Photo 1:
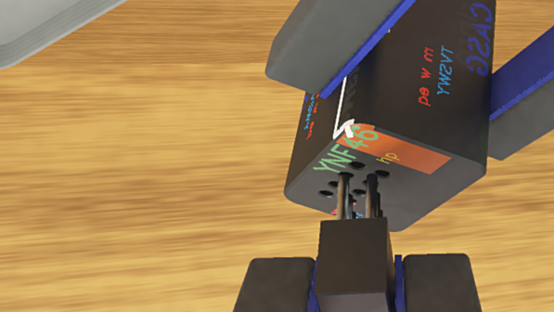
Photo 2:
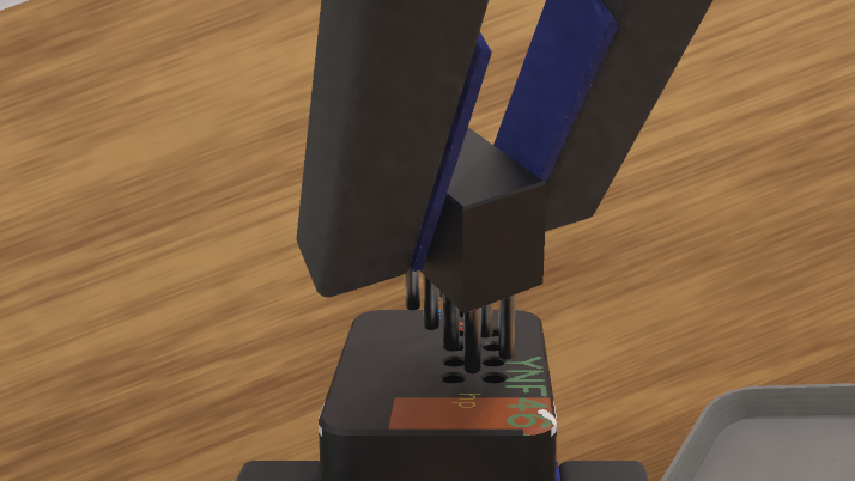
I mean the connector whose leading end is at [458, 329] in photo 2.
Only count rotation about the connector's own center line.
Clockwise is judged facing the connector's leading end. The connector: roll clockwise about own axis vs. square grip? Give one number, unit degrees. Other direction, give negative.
4.7

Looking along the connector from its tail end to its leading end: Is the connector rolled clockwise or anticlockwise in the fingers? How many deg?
4.7 degrees anticlockwise
